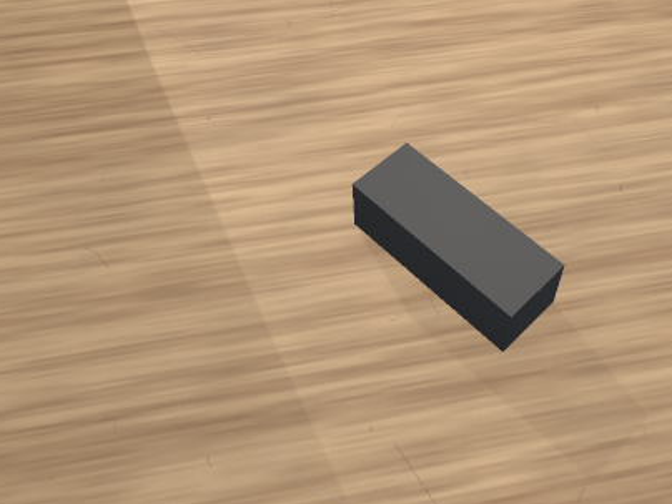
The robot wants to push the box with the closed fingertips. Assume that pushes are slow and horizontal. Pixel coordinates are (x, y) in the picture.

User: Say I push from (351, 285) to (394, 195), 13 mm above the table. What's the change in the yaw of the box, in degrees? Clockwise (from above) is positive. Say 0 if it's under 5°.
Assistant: 28
